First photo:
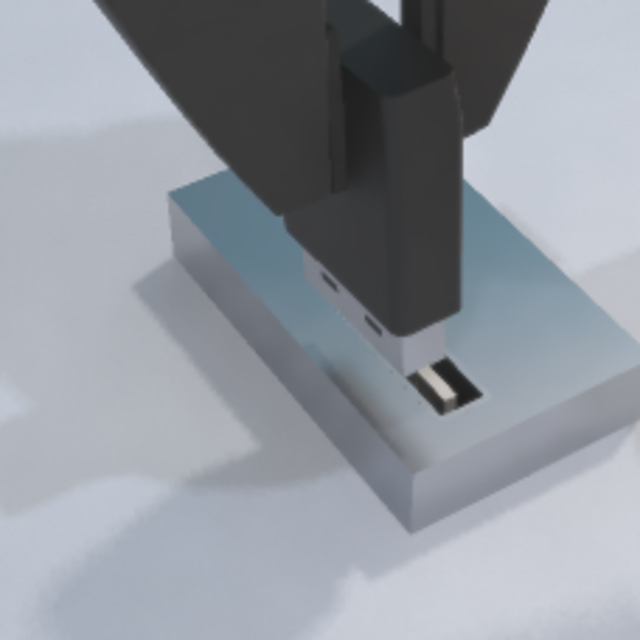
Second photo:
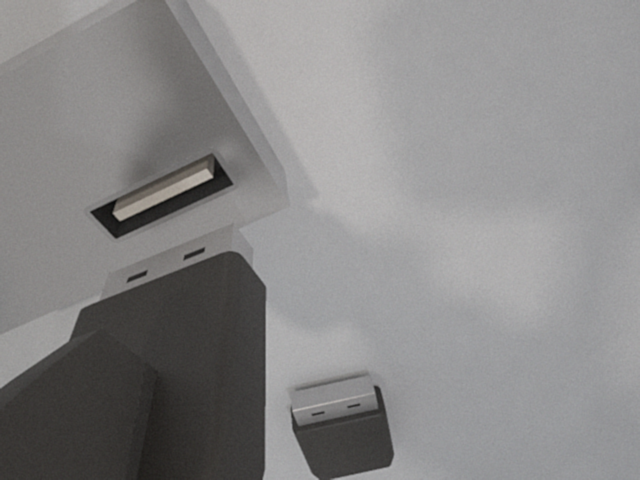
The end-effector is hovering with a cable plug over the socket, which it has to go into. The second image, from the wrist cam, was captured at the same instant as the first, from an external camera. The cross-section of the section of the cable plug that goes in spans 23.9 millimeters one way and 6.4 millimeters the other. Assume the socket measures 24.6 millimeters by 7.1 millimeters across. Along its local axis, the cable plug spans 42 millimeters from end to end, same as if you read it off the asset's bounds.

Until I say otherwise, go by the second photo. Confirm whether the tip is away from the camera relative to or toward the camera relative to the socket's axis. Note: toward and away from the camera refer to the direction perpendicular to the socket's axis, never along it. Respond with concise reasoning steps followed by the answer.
The second photo: tip at (180, 260), socket at (161, 198)
The first photo: tip at (373, 317), socket at (411, 351)
Let g be the gap along the axis, d the offset away from the second photo's camera, and s the offset to the right in the second photo
s ≈ 4.8 mm
In the second photo it looks 9.4 mm out along the axis: 0.57 g + 0.82 d - 0.04 s = 9.4
In the first photo it looks -5.2 mm across the axis (right is positive): -0.99 d - 0.11 s = -5.2
Solving: g = 10.0 mm, d = 4.7 mm
So: Away

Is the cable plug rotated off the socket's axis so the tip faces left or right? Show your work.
Tip at (180, 260)
30 mm back along its center line: (147, 431)
If it were straight, that would be at (156, 424)
The difference has a component of 7.5 px left
At about 8.68 px/mm, that's 7.5 / 8.68 = 0.9 mm
Its rear end leans asin(0.9 / 30) = 2° that way, so its tip points right
So: Right

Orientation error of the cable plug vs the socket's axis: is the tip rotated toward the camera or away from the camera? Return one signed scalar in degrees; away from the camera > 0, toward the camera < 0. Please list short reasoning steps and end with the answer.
If it were straight, the cable plug would be seen about 41° from end-on
It's seen about 44° from end-on
Its rear end leans 44 - 41 = 3° away from the camera, so its tip points toward the camera
So: -3

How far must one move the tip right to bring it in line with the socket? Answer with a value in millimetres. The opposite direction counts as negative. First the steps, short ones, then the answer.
Tip at (180, 260), socket at (161, 198)
Gap along the axis ≈ 10.1 mm
Pushed straight in, it lands at (185, 224)
Its miss has a component of 28.4 px right
Scale that way ≈ 5.88 px/mm
Offset = 28.4 / 5.88 = 4.8 mm
So: -4.8

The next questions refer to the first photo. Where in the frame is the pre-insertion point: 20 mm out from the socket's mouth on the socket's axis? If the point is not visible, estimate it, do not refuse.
(416, 240)

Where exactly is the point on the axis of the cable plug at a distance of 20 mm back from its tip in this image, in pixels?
(367, 194)

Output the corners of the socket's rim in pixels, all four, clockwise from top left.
(341, 308), (383, 290), (484, 396), (441, 416)

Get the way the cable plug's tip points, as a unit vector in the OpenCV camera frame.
[0.05, 0.66, 0.75]

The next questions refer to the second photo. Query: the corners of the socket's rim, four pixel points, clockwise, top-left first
(88, 211), (212, 152), (234, 184), (115, 239)

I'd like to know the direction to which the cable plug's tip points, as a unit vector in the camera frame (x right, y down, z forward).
[-0.08, -0.67, 0.74]

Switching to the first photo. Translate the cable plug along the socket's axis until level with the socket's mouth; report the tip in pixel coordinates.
(372, 371)

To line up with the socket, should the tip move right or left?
Right
